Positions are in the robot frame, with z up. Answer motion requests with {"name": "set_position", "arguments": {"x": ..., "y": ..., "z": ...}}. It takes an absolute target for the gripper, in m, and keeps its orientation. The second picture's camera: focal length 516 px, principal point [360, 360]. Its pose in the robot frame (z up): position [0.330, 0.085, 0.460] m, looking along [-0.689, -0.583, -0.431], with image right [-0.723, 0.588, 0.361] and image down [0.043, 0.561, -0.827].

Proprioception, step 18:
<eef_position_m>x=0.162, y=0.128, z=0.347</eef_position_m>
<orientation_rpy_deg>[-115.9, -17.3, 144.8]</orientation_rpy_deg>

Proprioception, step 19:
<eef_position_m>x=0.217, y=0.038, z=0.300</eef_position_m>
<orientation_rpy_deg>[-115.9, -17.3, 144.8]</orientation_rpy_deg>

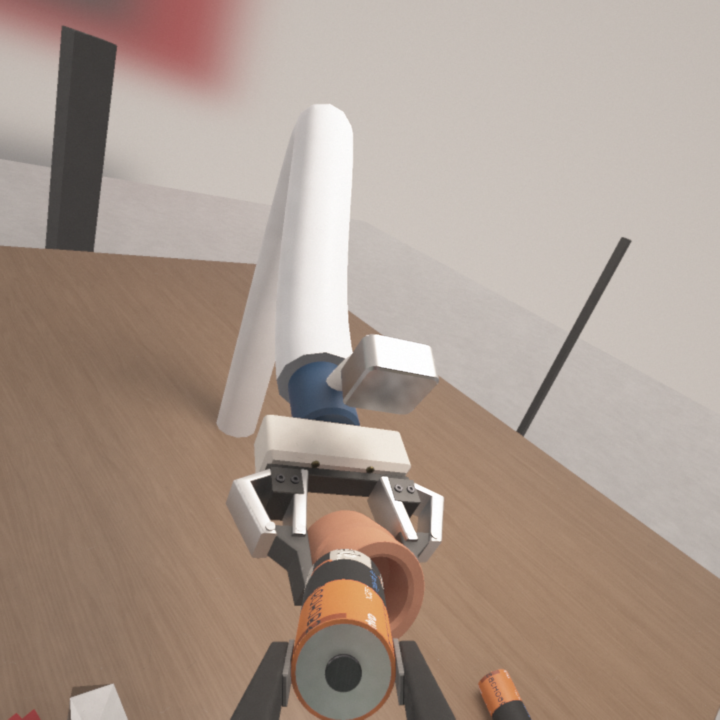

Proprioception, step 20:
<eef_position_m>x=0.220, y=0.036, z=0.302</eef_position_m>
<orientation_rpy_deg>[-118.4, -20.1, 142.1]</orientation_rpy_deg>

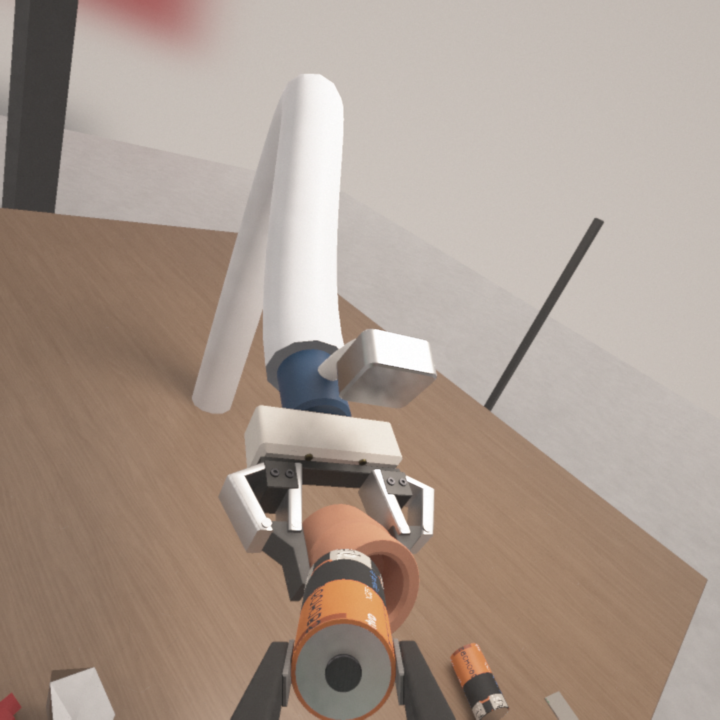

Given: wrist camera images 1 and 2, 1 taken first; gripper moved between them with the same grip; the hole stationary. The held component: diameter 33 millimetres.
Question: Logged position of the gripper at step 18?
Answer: x=0.162, y=0.128, z=0.347
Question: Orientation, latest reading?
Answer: [-118.4, -20.1, 142.1]
